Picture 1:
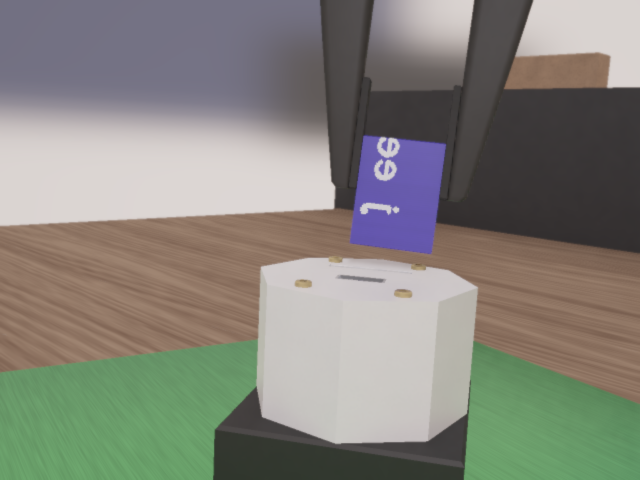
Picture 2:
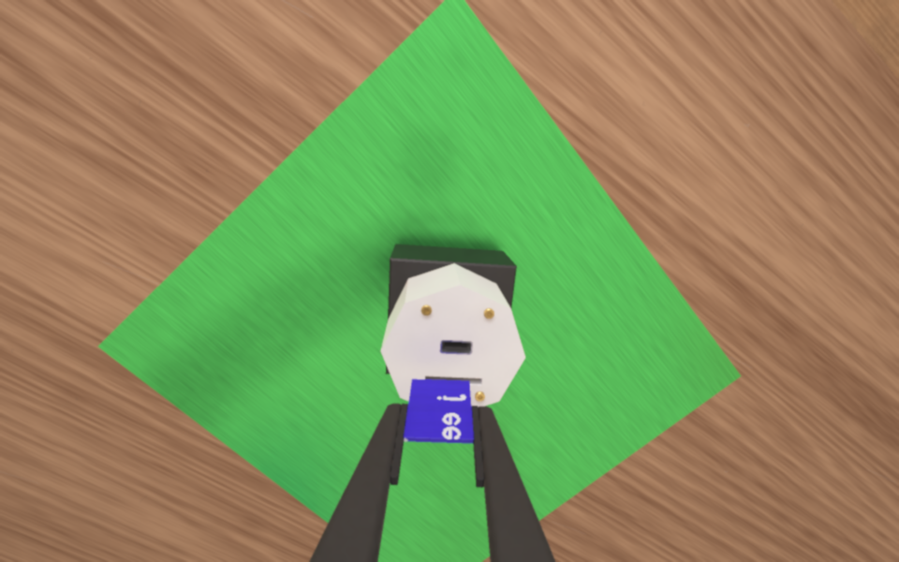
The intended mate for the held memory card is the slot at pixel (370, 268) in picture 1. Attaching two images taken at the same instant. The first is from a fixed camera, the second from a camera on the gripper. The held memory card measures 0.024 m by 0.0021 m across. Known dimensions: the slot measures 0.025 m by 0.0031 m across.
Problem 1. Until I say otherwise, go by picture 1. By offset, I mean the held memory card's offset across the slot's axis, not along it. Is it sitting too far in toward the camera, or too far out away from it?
Too far in toward the camera
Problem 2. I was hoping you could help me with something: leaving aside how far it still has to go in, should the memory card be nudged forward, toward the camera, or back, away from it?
back
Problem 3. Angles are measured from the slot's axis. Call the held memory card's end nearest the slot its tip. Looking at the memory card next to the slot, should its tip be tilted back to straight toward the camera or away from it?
Its tip should be tilted back away from the camera.
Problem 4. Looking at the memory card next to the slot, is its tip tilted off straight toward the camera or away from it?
Its tip is tilted off toward the camera.
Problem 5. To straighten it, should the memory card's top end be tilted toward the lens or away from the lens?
Toward the lens, 7 degrees.
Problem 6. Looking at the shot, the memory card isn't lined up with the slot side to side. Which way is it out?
Right
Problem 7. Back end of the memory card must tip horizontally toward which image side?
Left
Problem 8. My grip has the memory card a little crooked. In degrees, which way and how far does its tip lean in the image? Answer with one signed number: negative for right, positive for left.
4°
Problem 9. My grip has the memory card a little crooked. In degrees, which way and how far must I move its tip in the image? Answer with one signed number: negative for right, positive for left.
-4°
